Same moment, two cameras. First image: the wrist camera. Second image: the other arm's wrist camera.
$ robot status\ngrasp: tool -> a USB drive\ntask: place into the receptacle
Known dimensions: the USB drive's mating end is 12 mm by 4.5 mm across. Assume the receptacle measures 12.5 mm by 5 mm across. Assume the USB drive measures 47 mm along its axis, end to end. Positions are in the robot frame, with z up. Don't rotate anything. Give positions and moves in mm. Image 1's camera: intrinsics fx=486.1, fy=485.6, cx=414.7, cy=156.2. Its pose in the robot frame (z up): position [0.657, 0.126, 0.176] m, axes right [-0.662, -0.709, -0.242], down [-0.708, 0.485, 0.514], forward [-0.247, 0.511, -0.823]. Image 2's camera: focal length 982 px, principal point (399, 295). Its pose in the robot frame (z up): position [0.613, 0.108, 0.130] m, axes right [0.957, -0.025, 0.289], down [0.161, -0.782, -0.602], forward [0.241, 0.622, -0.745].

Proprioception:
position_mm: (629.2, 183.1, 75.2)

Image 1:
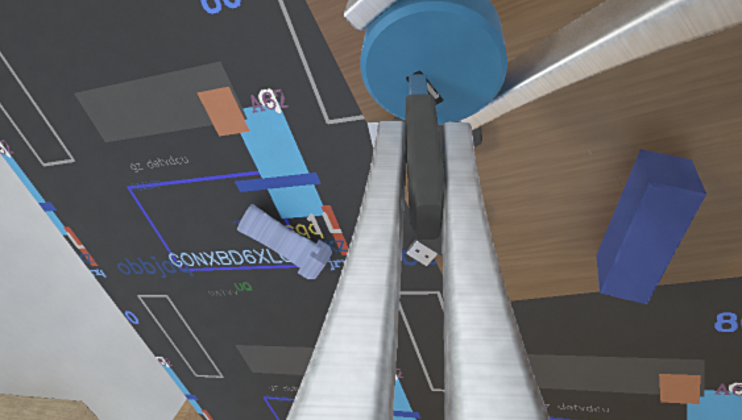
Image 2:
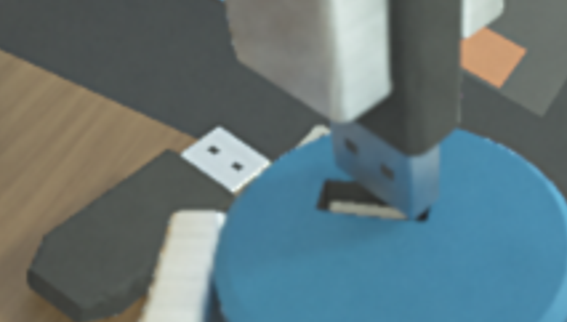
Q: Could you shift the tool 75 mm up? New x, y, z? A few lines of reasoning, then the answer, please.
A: Now at (629.2, 183.1, 75.2)
Move by (0.0, 0.0, 75.0)
x: 629.2 + 0.0 = 629.2
y: 183.1 + 0.0 = 183.1
z: 75.2 + 75.0 = 150.2
Answer: (629.2, 183.1, 150.2)

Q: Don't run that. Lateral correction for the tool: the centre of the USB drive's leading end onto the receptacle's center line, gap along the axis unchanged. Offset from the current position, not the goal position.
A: (-1.3, -1.5, -0.4)
